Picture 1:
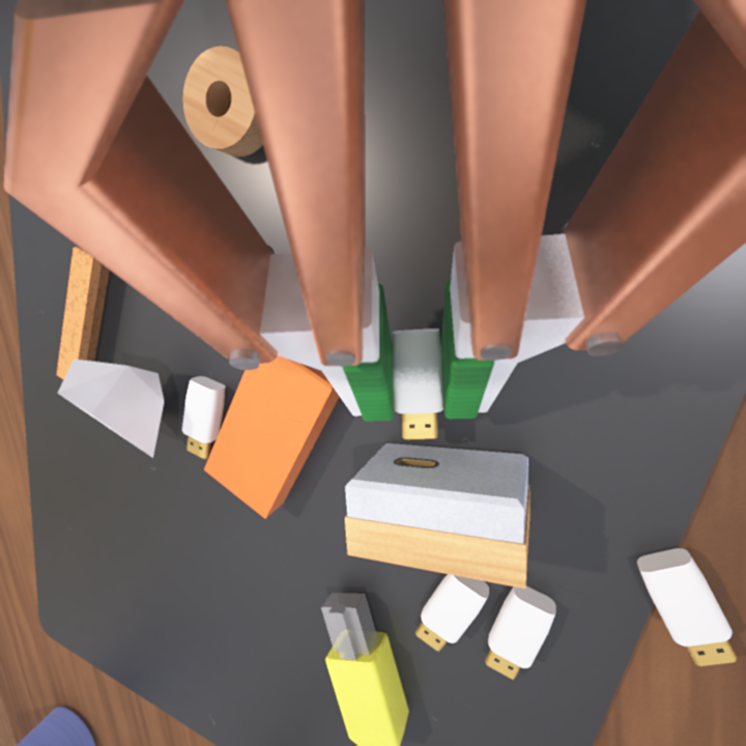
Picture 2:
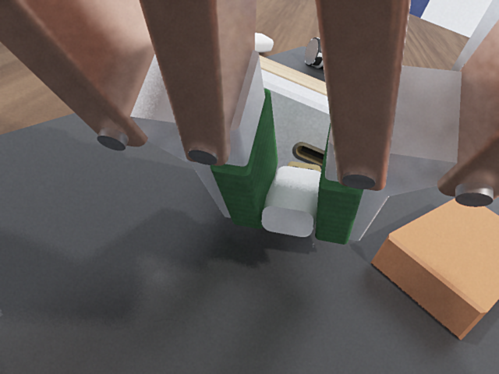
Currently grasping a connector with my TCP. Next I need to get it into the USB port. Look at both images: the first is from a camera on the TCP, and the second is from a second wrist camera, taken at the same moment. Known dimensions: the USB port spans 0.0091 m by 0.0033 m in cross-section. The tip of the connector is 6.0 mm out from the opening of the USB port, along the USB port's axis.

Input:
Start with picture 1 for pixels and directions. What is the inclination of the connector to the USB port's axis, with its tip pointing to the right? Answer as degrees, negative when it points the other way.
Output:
0
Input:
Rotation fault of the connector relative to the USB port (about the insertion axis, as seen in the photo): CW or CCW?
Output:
CCW
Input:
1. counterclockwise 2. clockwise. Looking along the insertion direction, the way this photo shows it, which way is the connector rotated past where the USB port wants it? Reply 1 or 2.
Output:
1
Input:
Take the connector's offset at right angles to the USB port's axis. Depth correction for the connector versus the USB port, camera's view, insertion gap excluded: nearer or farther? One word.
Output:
nearer
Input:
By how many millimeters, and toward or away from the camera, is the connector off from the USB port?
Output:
1 mm away from the camera.
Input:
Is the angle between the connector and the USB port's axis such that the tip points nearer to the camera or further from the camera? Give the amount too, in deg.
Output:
0°
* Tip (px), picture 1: [420, 437]
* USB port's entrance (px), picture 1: [415, 462]
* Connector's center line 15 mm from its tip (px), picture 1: [417, 375]
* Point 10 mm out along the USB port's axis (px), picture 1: [414, 422]
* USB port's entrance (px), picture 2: [312, 155]
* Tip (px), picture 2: [304, 167]
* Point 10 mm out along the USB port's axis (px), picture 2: [307, 172]
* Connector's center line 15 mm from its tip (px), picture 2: [294, 196]
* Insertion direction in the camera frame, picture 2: [0.24, -0.47, 0.85]
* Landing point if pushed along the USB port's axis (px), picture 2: [307, 157]
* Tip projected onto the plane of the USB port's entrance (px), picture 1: [421, 461]
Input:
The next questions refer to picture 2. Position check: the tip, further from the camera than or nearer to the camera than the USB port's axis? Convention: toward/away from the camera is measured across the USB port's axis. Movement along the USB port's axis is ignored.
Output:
Further
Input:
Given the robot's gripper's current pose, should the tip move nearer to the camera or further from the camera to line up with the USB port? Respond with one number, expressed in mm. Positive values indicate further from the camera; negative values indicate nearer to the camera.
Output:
-1
